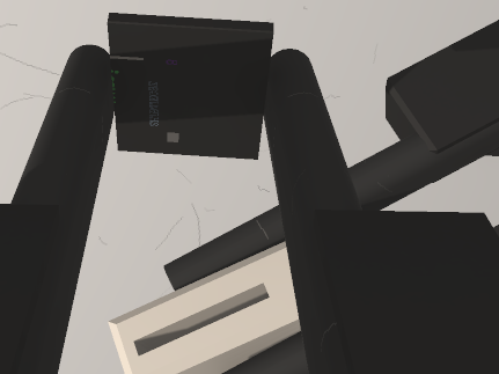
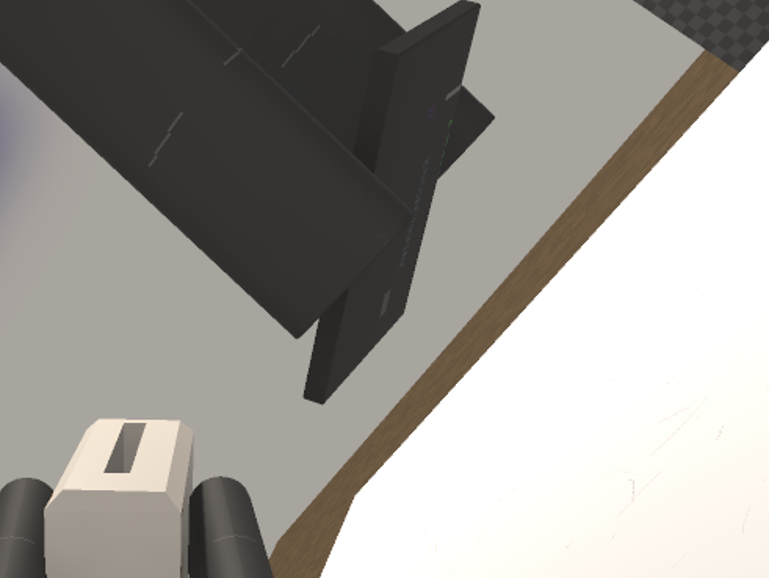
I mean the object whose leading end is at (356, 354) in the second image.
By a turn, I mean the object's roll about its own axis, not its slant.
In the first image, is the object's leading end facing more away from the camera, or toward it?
away
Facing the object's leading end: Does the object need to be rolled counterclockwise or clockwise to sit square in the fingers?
clockwise
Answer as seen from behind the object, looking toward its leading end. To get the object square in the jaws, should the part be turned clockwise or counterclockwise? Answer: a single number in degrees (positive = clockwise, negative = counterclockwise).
-3
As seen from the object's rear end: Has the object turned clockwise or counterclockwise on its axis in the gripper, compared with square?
clockwise
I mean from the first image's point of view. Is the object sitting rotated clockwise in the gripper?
yes
